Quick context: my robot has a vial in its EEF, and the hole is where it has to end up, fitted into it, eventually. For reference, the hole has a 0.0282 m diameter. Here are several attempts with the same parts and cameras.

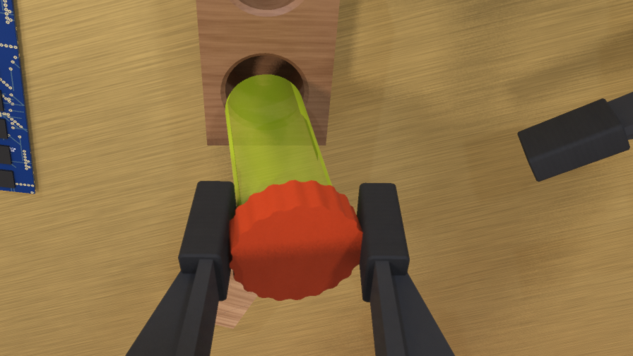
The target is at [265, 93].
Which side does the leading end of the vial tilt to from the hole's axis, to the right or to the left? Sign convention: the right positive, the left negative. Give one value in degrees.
-6
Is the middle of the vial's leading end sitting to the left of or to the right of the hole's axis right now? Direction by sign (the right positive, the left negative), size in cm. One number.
-0.04
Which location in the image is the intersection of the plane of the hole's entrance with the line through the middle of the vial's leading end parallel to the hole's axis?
[263, 94]
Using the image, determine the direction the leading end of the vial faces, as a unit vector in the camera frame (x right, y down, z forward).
[-0.20, -0.62, 0.76]

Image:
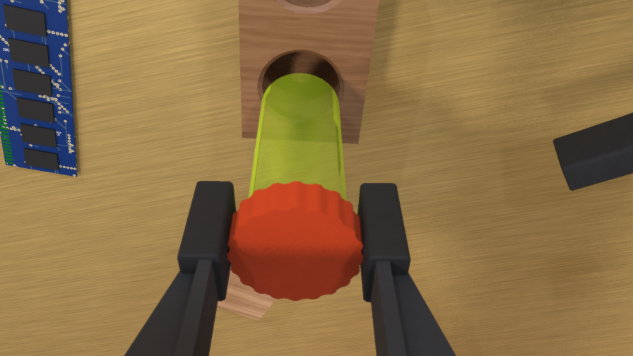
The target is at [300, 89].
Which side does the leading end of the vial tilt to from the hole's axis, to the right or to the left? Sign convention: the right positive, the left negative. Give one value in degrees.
0
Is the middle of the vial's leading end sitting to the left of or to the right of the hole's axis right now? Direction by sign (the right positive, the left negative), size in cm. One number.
0.00
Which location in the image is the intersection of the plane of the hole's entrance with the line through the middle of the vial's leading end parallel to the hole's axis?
[300, 89]
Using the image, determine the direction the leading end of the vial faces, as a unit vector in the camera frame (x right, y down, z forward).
[-0.01, -0.64, 0.77]

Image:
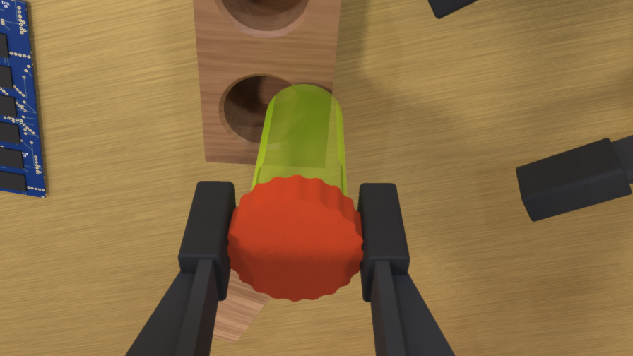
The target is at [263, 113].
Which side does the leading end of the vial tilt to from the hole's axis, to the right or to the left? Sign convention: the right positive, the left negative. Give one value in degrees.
1
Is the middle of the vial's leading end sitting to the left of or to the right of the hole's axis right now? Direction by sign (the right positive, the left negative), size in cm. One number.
1.45
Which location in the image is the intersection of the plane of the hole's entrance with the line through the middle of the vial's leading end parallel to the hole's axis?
[304, 114]
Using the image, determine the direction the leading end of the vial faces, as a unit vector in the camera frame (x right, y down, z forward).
[0.01, -0.56, 0.83]

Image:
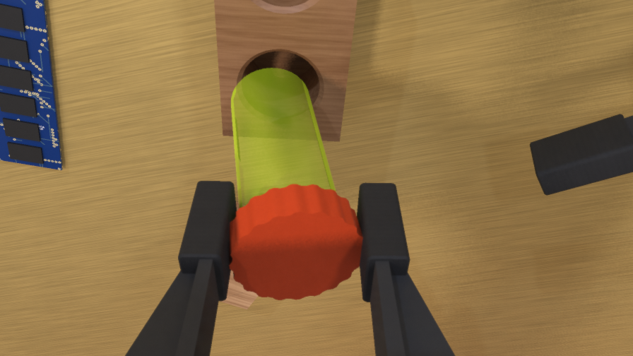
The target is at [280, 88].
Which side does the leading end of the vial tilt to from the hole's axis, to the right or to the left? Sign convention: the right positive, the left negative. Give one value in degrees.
-9
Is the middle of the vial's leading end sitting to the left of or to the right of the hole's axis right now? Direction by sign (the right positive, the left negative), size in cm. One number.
-0.31
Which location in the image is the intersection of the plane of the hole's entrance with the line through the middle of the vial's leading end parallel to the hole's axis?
[272, 83]
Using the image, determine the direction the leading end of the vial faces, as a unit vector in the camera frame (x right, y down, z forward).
[-0.16, -0.67, 0.73]

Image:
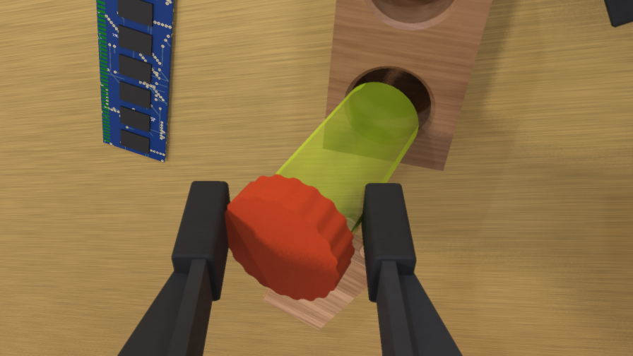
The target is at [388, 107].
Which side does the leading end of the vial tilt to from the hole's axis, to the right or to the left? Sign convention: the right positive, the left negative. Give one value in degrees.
15
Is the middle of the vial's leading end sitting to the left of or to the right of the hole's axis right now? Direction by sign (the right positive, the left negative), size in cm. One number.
-0.18
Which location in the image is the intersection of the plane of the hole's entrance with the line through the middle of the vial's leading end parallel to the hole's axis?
[383, 108]
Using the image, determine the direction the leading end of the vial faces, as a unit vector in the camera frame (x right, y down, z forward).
[0.45, -0.56, 0.70]

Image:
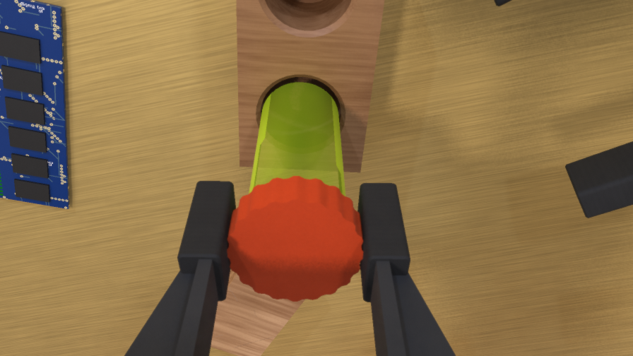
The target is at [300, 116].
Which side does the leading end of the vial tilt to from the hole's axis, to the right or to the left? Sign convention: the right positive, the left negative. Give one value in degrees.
0
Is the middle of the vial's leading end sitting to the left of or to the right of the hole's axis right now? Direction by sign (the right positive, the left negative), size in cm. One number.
-0.02
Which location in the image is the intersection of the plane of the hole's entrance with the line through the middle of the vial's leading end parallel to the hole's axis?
[300, 115]
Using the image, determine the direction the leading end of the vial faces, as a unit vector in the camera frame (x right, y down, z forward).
[-0.01, -0.58, 0.82]

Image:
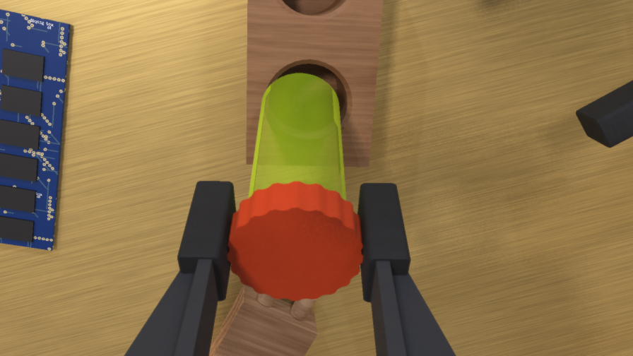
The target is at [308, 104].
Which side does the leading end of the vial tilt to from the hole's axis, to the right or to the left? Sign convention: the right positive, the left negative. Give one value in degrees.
4
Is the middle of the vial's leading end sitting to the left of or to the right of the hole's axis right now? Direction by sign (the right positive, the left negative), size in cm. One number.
-0.31
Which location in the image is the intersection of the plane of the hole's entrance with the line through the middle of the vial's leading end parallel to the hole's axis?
[299, 104]
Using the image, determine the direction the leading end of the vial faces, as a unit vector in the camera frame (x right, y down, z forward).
[-0.01, -0.64, 0.77]

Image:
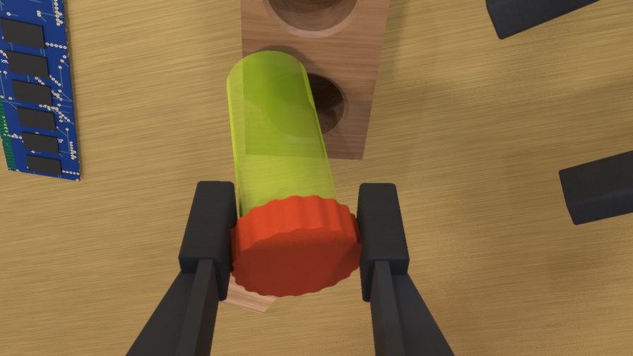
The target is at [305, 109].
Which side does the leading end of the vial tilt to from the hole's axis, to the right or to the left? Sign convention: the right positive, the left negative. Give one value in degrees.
-10
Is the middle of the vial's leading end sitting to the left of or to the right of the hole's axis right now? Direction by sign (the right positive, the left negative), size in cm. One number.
-1.34
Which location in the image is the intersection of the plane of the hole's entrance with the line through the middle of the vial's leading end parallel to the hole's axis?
[268, 73]
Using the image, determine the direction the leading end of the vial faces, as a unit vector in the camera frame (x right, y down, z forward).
[-0.17, -0.77, 0.62]
